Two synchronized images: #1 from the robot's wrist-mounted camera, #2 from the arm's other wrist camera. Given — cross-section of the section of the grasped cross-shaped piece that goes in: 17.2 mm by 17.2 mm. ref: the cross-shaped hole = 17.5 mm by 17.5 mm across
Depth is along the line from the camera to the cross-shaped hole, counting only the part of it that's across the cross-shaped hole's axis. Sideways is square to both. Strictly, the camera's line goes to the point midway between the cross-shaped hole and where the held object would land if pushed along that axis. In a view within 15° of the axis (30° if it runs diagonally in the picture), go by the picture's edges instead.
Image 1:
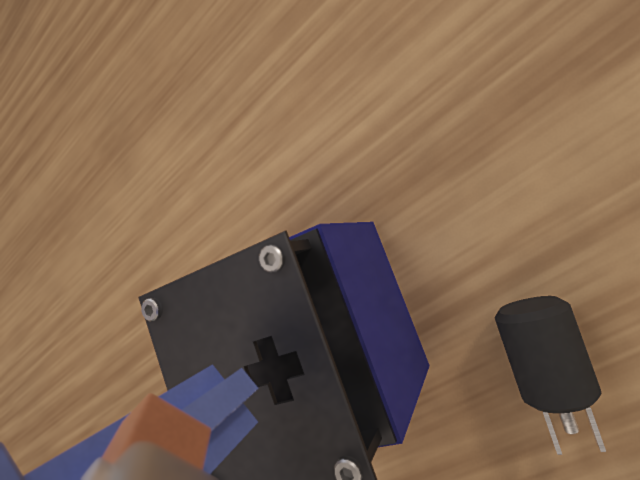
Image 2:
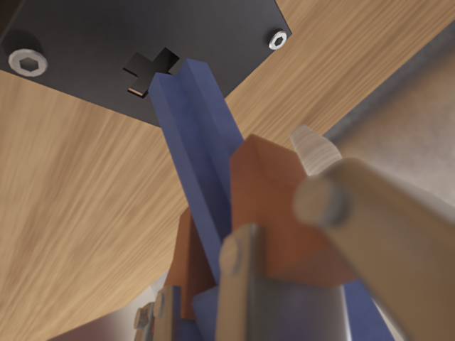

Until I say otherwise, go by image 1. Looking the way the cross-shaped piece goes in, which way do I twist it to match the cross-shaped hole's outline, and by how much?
Clockwise, 23.4°

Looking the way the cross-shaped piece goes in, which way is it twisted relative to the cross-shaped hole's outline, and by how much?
Counterclockwise, 23.4°

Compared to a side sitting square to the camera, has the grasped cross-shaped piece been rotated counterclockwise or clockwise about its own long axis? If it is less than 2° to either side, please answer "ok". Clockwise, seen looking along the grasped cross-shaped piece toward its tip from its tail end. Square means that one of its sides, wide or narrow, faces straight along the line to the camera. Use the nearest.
counterclockwise

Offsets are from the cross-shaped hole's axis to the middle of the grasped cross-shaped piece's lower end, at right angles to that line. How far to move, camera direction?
6 mm toward the camera.

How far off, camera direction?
6 mm too far from the camera.

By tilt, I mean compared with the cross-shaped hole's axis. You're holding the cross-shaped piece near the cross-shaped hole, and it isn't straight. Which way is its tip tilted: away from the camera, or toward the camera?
away
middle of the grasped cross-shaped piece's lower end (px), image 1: (226,400)
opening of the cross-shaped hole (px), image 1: (273,370)
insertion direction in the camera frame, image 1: [0.40, -0.04, 0.92]
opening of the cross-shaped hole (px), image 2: (153,74)
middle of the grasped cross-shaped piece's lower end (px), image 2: (182,85)
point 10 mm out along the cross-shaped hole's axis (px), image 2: (166,97)
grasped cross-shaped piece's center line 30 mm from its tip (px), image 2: (224,185)
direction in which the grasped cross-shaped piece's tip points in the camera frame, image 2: [-0.37, -0.86, 0.35]
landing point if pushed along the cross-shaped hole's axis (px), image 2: (164,56)
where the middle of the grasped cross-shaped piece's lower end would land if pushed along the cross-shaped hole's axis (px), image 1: (255,379)
